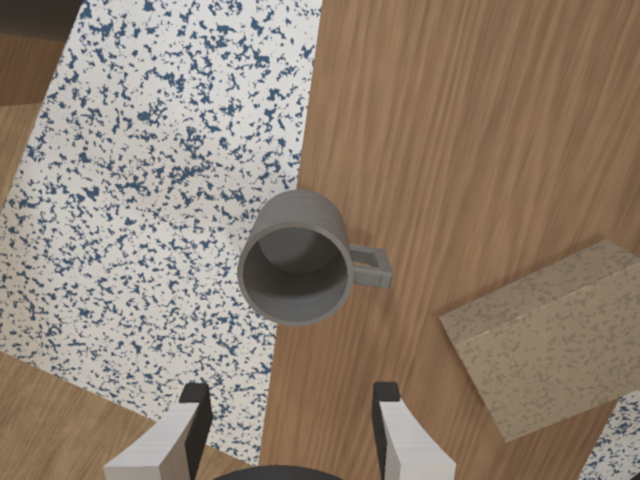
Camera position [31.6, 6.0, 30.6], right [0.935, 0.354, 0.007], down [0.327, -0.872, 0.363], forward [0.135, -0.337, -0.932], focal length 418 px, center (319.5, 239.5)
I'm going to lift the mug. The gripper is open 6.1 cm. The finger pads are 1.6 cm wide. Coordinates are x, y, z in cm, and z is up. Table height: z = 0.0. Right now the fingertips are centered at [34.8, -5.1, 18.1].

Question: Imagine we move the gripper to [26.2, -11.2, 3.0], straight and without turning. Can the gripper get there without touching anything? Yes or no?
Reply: No

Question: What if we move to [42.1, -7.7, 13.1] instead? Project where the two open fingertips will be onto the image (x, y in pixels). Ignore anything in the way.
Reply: [351, 408] and [465, 408]

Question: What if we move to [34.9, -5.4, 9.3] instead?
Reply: [247, 296] and [352, 296]

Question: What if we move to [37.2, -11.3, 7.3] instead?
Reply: [259, 365] and [349, 364]
